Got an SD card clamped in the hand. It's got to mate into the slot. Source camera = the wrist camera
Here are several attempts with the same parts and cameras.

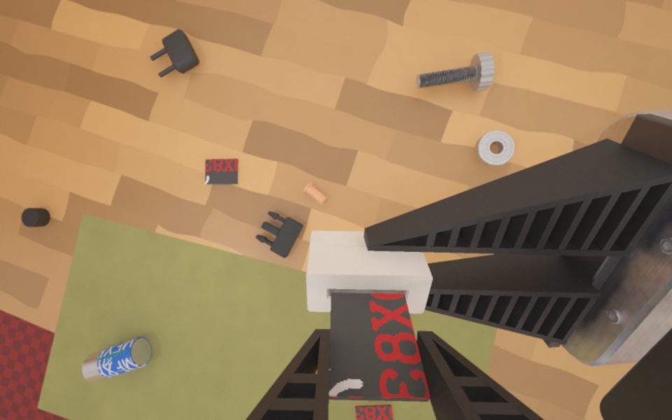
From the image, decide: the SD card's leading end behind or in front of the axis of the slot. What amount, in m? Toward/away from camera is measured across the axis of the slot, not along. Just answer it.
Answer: 0.000 m
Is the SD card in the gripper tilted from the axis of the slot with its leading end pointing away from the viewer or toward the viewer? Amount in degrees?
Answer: 0.0°
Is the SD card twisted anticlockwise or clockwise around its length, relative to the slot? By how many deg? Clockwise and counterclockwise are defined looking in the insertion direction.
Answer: 0.0°
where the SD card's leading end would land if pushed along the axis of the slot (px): (367, 294)

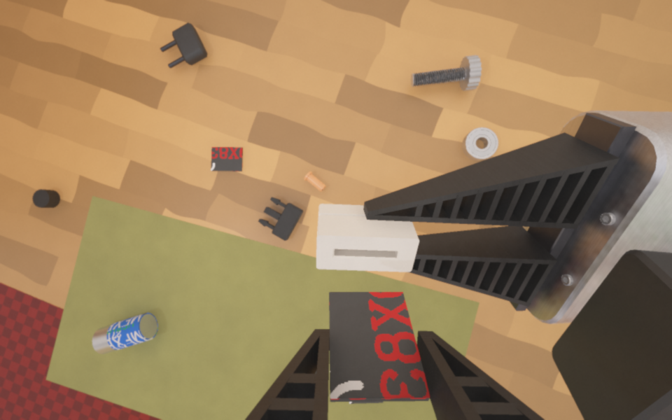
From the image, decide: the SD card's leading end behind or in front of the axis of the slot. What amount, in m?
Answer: 0.005 m in front
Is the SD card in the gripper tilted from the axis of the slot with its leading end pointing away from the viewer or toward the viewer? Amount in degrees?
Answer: 1.5° toward
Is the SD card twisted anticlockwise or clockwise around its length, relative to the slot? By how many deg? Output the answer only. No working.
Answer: 1.9° anticlockwise
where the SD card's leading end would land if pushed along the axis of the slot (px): (360, 245)

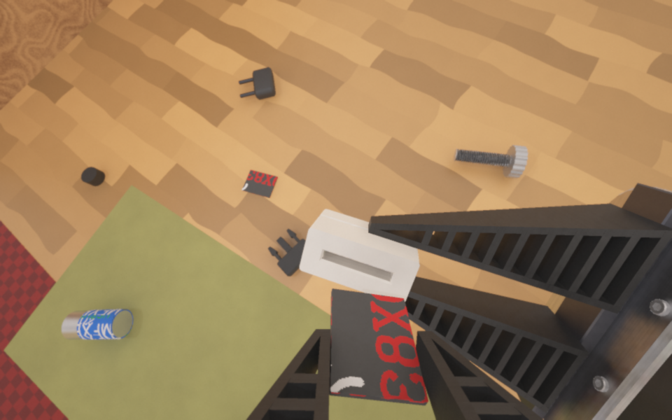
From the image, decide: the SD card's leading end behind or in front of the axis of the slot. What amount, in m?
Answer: 0.004 m behind
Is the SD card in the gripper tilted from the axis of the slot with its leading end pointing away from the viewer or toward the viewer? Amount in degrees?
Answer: 13.4° toward
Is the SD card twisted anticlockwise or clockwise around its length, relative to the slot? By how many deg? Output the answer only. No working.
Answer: 2.4° anticlockwise
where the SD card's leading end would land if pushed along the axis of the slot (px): (370, 281)

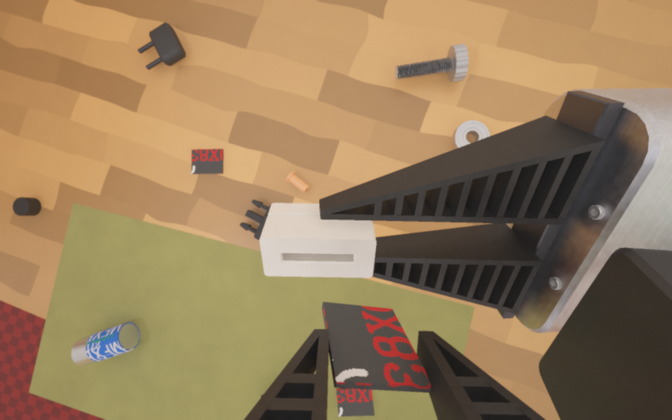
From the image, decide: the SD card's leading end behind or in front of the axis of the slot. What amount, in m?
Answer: 0.010 m behind
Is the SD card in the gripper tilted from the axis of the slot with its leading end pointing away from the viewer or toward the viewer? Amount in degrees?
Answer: 16.7° away
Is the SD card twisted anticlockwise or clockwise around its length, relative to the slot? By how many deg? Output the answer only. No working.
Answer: 11.2° clockwise
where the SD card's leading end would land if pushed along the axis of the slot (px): (355, 278)

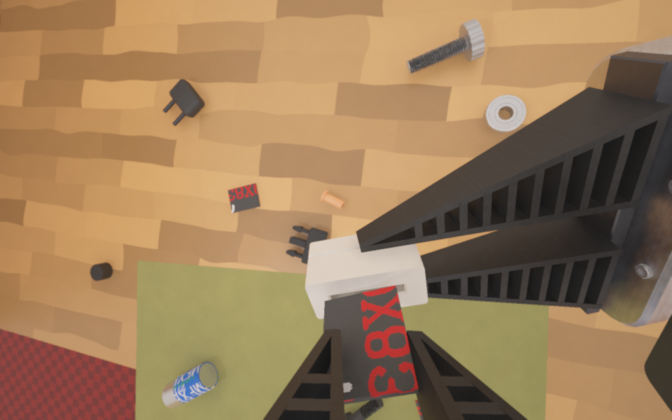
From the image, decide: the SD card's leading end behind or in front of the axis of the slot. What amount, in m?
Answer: 0.004 m in front
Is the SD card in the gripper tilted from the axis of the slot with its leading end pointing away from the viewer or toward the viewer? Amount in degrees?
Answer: 0.0°
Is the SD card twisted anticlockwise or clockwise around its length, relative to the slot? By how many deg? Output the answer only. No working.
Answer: 5.2° anticlockwise
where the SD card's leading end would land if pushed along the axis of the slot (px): (359, 288)

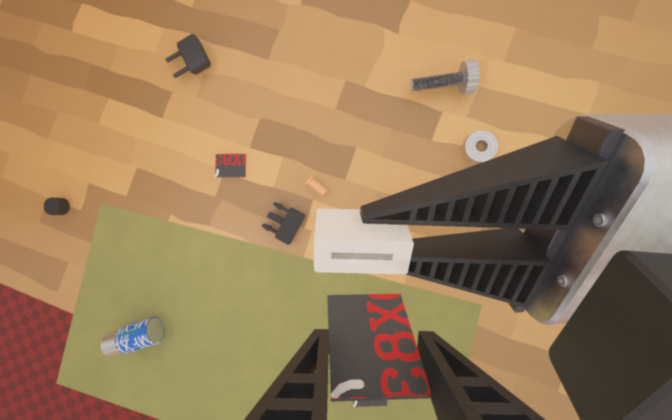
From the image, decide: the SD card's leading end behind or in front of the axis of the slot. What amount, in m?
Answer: 0.007 m in front
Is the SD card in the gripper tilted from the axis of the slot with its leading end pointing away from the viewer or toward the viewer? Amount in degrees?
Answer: 1.1° away
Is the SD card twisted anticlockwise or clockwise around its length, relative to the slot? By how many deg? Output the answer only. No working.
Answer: 0.7° anticlockwise
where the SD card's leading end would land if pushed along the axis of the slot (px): (358, 245)

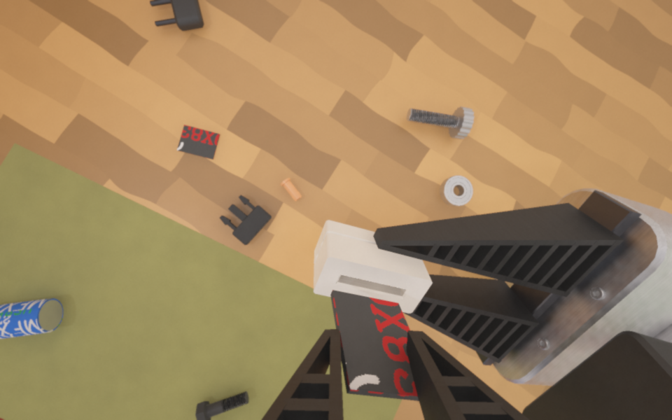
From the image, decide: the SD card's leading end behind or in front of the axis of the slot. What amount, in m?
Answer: 0.004 m in front
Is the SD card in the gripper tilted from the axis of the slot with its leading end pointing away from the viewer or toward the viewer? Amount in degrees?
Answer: 1.8° away
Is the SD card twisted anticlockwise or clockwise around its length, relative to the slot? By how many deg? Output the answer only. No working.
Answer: 2.2° clockwise
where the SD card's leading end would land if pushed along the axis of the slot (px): (362, 280)

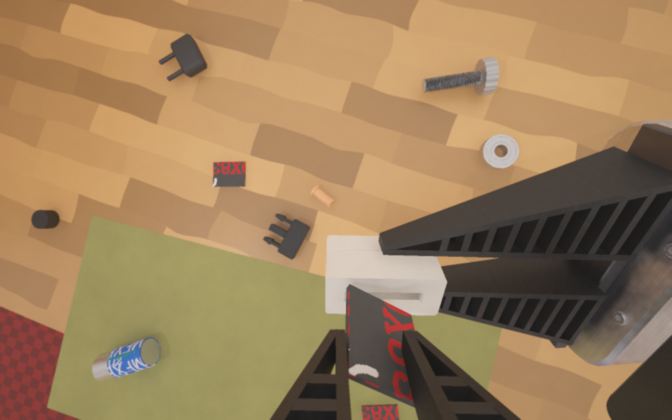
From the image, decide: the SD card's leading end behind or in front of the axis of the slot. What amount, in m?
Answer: 0.002 m in front
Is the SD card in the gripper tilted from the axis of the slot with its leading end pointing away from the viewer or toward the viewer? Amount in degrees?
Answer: 8.5° away
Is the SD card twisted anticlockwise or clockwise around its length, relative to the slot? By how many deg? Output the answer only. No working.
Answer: 28.4° clockwise
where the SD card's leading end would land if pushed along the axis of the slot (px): (378, 294)
